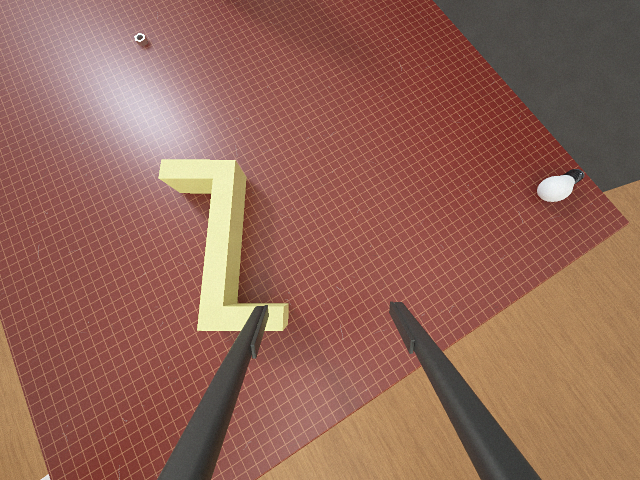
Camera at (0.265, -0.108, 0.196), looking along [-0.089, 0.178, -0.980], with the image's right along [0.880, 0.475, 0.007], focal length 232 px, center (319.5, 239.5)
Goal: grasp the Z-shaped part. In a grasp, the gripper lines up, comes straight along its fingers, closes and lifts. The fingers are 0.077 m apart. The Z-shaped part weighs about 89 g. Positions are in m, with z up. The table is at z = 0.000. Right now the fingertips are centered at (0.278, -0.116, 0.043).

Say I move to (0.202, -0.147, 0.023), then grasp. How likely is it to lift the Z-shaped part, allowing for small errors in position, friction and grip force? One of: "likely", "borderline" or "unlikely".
likely

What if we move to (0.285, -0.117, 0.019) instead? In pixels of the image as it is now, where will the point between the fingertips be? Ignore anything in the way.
(336, 311)

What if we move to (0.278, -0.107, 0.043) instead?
(335, 295)

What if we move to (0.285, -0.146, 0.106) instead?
(315, 413)

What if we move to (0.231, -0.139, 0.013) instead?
(258, 302)

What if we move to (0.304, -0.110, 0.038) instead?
(368, 319)

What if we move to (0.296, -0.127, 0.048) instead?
(347, 340)

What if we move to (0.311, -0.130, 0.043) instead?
(367, 355)
